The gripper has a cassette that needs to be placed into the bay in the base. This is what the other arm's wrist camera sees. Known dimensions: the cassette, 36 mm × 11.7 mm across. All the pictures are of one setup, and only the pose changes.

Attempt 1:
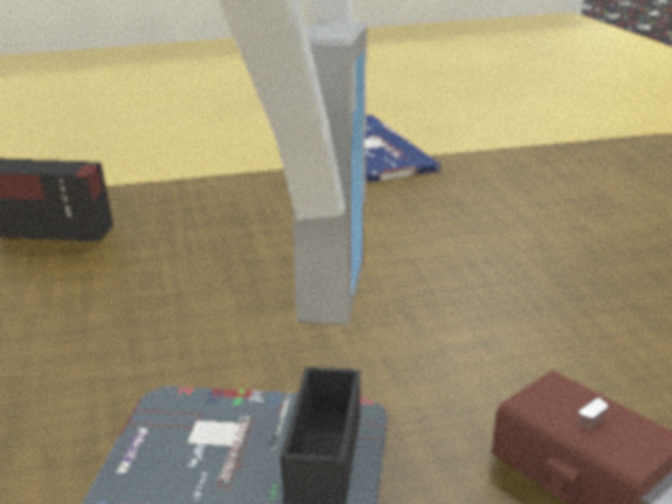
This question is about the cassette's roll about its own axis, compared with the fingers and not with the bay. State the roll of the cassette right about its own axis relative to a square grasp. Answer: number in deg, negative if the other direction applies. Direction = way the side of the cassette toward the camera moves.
0
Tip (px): (332, 294)

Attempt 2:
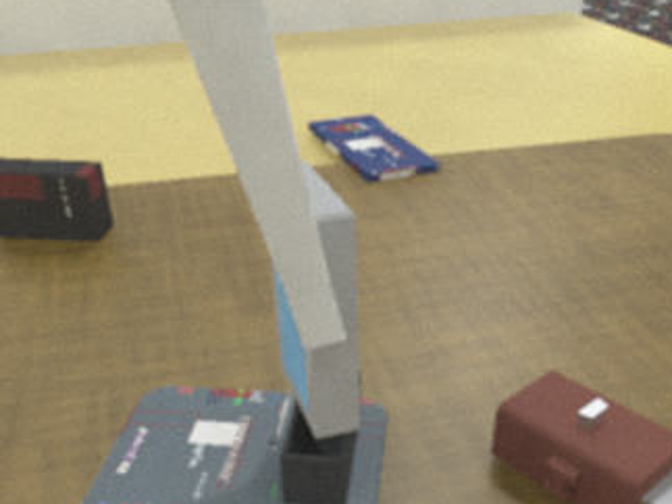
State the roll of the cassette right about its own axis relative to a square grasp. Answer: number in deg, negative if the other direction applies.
+10
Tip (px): (317, 398)

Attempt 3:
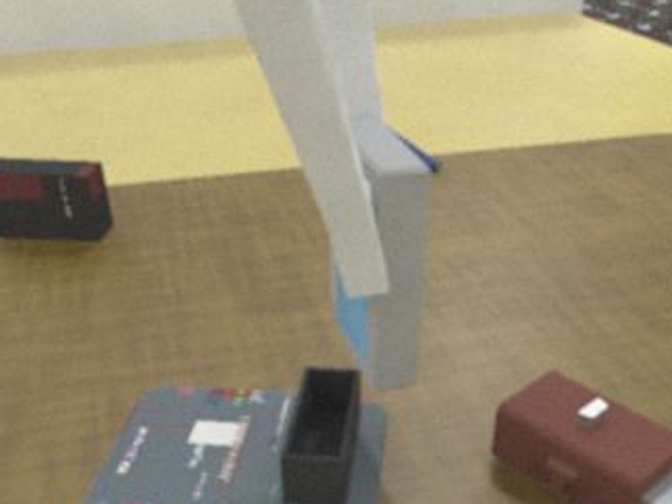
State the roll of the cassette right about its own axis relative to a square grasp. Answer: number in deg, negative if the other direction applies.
+25
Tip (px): (371, 352)

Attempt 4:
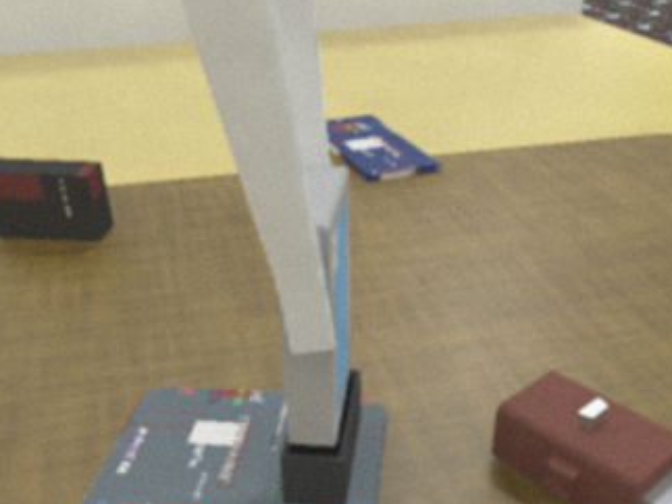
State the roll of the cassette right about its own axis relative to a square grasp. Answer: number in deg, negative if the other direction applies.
-5
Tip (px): (321, 404)

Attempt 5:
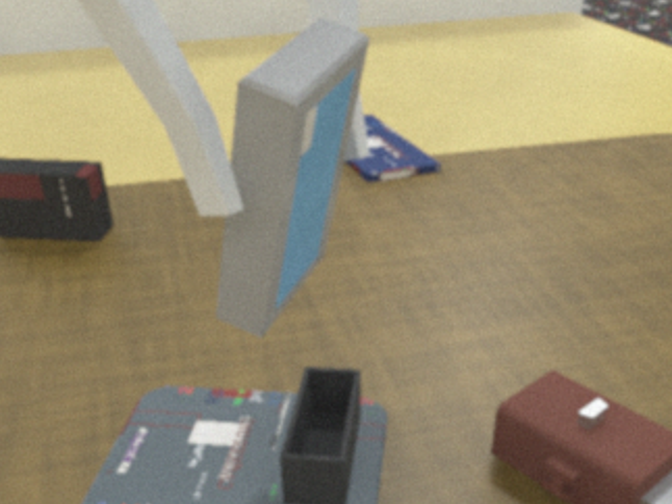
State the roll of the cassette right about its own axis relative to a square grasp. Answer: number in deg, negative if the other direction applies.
+18
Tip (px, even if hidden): (273, 288)

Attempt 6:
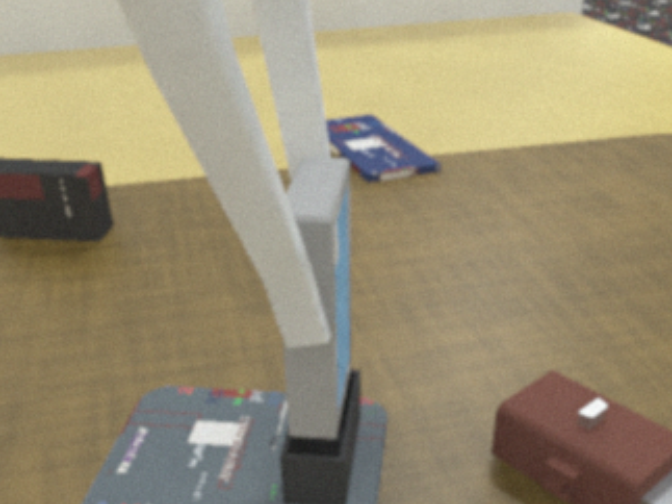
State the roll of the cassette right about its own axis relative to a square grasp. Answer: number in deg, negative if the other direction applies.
0
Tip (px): (322, 397)

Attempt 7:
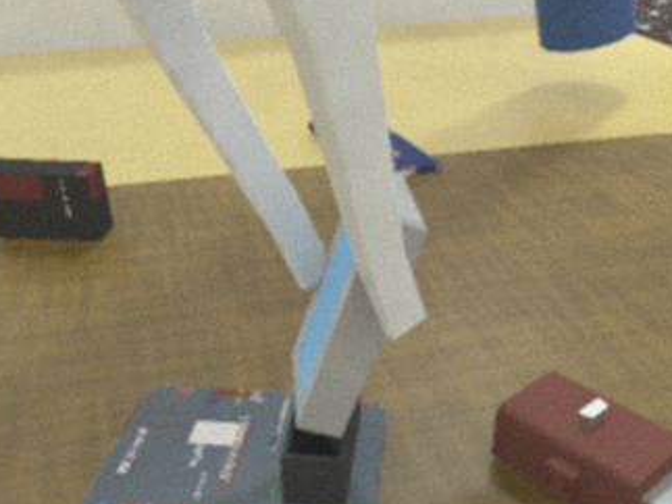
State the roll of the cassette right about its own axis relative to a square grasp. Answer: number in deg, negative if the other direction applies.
-22
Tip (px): (314, 395)
